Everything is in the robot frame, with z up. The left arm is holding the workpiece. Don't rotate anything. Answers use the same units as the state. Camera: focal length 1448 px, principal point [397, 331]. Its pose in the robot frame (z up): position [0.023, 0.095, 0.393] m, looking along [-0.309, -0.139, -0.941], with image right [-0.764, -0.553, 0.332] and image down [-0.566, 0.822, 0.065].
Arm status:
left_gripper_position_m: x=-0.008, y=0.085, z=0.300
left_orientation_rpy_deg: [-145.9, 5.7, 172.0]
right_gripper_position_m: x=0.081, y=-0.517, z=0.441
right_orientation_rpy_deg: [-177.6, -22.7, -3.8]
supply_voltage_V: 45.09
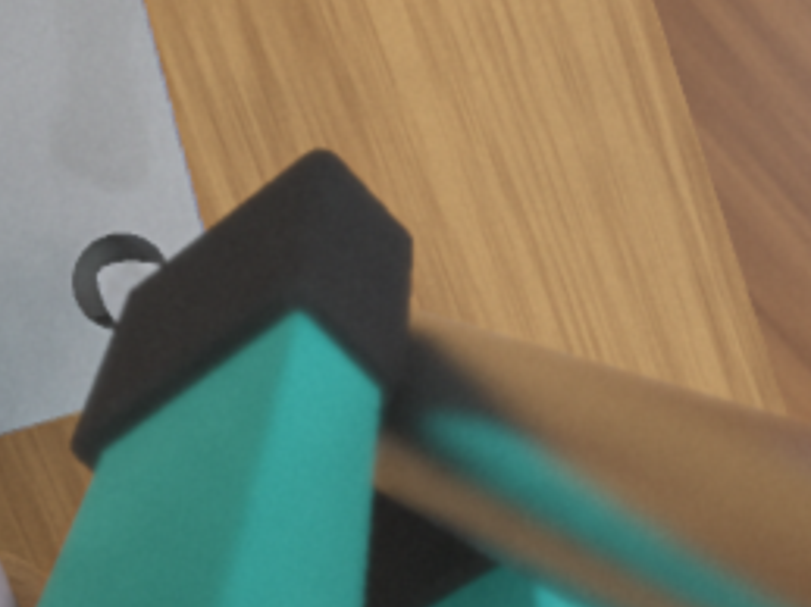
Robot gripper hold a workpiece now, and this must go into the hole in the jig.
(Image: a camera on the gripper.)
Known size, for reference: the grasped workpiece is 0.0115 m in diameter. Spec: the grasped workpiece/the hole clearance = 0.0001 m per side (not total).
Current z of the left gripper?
0.300 m

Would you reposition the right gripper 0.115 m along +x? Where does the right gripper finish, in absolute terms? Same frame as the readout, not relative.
x=0.196, y=-0.517, z=0.441

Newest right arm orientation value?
[-177.6, -22.7, -3.8]

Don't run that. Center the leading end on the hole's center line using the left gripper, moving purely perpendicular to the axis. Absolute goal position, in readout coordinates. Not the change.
x=-0.008, y=0.085, z=0.300
